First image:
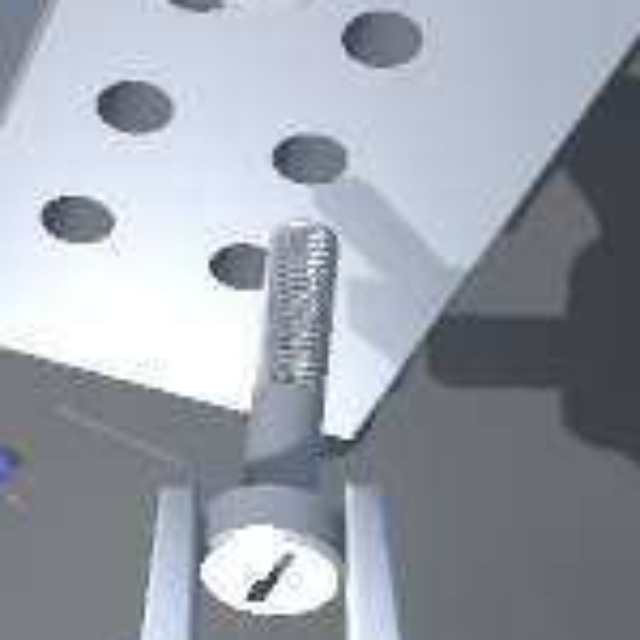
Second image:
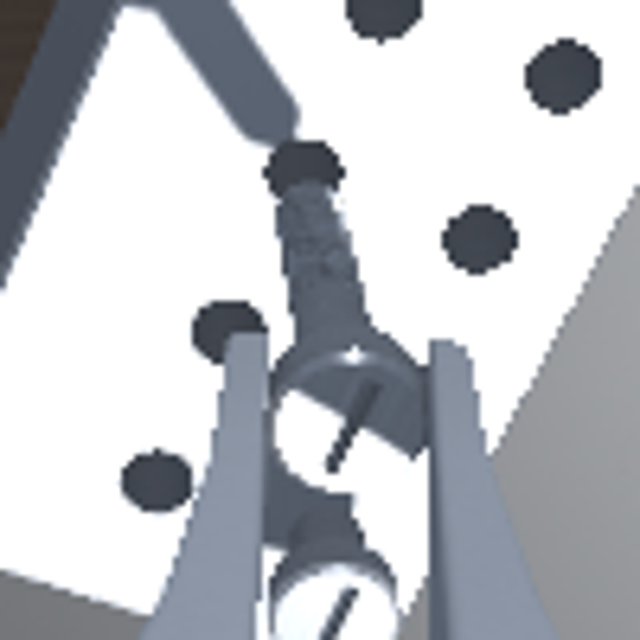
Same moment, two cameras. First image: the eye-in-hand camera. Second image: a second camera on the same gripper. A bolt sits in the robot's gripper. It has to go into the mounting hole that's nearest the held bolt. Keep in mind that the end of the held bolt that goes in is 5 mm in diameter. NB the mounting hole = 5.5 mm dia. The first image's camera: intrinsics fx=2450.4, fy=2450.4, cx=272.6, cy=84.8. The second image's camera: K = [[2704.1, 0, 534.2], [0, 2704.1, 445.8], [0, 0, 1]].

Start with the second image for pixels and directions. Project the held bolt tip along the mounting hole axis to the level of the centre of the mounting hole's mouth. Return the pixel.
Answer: (305, 166)

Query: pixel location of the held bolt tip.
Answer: (310, 214)

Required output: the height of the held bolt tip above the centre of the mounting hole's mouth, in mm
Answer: 7.2 mm

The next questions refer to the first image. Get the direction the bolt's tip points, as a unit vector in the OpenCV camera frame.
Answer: [0.09, -0.72, 0.69]

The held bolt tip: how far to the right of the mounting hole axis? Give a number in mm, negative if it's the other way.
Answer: -0.1

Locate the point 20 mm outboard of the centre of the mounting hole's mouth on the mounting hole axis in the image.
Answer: (298, 384)

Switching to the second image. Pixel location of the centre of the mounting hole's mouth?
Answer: (303, 173)

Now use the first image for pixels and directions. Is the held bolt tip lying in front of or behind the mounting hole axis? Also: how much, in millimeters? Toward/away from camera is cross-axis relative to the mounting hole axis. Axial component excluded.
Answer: behind, 0.5 mm

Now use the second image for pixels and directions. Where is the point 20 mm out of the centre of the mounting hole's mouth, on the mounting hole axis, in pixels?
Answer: (318, 313)

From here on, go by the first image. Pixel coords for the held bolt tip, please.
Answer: (304, 241)

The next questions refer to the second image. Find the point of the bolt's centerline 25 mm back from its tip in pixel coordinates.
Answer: (347, 406)

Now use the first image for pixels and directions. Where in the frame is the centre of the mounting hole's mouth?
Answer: (310, 159)

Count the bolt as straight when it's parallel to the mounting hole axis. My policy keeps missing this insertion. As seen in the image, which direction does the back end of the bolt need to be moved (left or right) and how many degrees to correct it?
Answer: Right, 2 degrees

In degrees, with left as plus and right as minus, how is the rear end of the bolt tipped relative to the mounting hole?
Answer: +2°

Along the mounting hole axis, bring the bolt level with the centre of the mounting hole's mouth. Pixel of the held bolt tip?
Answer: (308, 163)

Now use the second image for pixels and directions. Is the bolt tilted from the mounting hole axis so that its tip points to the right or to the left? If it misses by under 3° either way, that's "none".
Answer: none
